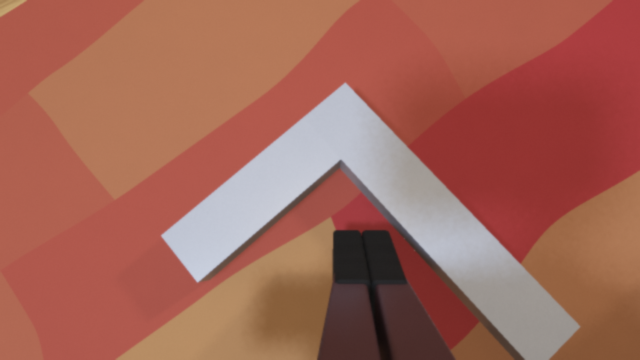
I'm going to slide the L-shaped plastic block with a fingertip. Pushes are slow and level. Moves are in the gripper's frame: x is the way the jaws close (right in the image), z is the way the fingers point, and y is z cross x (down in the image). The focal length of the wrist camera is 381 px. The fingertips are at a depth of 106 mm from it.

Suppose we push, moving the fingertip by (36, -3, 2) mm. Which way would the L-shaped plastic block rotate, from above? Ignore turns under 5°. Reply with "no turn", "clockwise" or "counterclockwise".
counterclockwise

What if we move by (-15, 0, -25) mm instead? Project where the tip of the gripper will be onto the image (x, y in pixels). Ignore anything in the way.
(298, 314)

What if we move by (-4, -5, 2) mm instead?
(346, 239)
